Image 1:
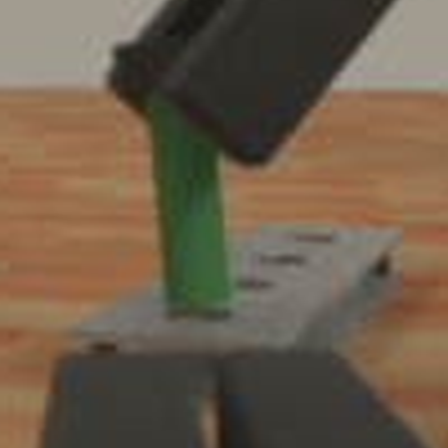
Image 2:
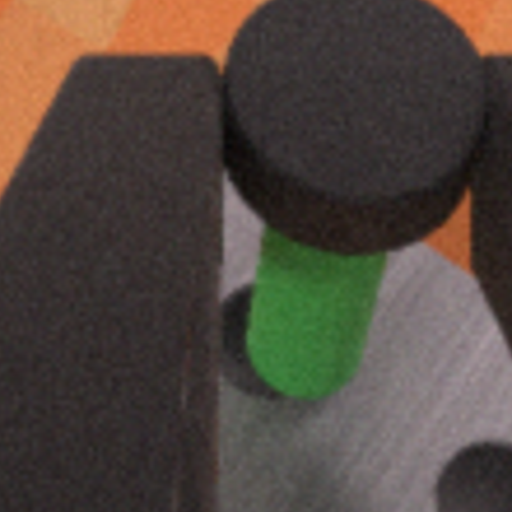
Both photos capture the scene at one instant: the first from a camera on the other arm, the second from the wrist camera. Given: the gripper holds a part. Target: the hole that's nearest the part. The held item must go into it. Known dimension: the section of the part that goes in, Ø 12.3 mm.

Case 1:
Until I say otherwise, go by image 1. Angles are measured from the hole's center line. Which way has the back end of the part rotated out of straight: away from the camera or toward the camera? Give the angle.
Away from the camera, 2.0°
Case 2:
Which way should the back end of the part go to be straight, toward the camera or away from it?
Toward the camera, by 2.0°.
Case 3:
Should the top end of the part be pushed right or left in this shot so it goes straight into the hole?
Right.
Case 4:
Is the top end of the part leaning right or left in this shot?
Left.
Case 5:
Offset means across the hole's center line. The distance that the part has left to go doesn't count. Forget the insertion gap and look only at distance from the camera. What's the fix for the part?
Move it toward the camera.
